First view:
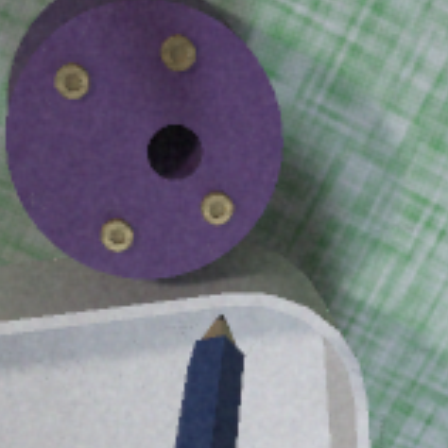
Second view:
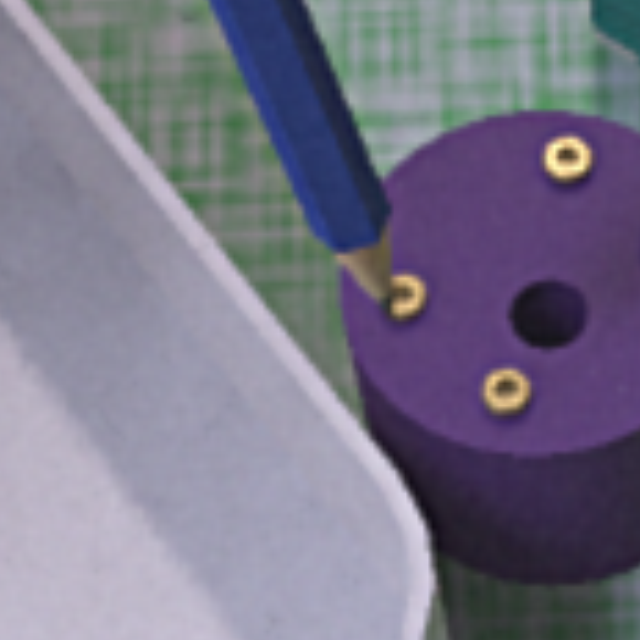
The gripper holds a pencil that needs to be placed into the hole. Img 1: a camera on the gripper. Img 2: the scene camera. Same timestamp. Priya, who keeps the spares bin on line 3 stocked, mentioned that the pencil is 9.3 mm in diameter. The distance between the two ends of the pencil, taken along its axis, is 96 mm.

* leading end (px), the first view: x=221, y=316
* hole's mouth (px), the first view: x=174, y=152
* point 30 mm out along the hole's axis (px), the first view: x=192, y=196
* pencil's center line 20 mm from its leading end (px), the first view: x=215, y=369
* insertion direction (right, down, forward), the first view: [-0.16, -0.46, 0.87]
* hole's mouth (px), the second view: x=548, y=314
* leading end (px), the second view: x=391, y=312
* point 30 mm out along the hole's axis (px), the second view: x=531, y=181
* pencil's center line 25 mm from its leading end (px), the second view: x=332, y=175
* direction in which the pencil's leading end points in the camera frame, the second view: [0.15, 0.48, 0.86]
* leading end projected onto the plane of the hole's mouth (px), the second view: x=414, y=424
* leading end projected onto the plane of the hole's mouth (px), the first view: x=203, y=269
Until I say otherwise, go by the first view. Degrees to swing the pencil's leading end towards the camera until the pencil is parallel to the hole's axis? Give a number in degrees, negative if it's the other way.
-1.0
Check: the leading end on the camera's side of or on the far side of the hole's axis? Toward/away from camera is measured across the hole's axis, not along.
far side
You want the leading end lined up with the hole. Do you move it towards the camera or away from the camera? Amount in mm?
21.9 mm towards
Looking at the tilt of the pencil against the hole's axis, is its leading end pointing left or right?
right
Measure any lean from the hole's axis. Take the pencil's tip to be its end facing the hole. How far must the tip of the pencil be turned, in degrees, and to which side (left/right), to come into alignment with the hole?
11.1 degrees, left
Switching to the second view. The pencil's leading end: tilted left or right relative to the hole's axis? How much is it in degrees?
8.0° right
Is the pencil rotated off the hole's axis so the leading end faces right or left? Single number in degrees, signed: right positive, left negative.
+8.0
